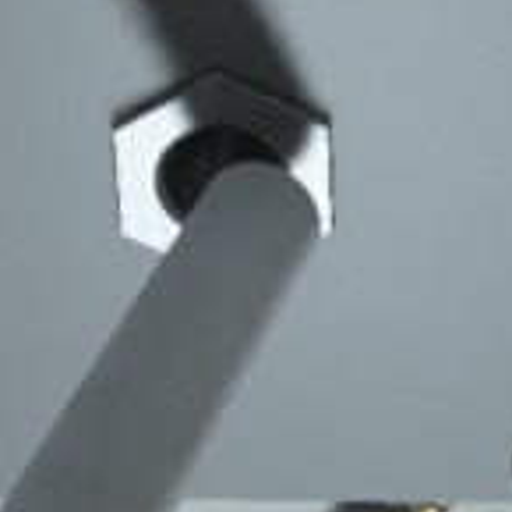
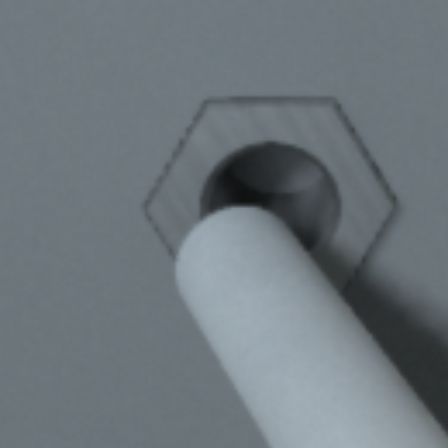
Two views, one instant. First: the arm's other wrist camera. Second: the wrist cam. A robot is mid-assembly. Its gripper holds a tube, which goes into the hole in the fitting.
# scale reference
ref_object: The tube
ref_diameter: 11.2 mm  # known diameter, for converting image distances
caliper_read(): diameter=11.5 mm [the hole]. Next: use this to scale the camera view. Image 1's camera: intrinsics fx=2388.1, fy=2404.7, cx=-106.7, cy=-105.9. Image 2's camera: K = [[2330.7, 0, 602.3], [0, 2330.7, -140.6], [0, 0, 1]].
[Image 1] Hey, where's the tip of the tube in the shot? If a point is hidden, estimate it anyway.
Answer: (261, 218)

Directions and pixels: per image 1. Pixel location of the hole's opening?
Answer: (222, 182)

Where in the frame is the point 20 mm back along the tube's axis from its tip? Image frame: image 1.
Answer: (201, 321)

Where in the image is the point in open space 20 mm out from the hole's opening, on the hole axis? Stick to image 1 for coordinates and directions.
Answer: (218, 309)

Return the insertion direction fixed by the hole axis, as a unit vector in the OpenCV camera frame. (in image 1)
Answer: [0.14, -0.45, 0.88]

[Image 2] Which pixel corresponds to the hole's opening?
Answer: (270, 209)

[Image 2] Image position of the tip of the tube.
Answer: (237, 265)

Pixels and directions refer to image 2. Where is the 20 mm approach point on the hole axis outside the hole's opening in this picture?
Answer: (261, 287)

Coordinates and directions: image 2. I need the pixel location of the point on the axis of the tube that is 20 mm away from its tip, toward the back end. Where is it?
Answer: (292, 347)

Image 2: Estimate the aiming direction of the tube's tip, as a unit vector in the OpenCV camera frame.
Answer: [-0.37, -0.18, 0.91]

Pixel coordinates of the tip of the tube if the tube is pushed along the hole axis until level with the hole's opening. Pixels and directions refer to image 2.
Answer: (241, 237)

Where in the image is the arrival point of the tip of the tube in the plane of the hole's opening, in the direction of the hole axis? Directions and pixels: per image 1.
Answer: (261, 173)

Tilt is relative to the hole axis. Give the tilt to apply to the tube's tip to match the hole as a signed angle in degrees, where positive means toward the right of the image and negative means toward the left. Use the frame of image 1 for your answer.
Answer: -14°

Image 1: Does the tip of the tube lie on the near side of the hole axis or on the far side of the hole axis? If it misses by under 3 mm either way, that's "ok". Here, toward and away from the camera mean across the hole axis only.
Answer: ok

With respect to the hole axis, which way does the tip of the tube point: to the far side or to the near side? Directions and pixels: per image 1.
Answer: far side

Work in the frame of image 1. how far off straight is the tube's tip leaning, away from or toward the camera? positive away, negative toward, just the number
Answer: +7°

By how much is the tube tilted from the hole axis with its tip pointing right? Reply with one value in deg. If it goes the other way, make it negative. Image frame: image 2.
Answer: -16

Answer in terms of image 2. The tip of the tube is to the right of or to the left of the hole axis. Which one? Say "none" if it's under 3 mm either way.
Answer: none

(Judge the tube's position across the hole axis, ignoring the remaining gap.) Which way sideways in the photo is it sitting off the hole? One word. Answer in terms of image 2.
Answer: left
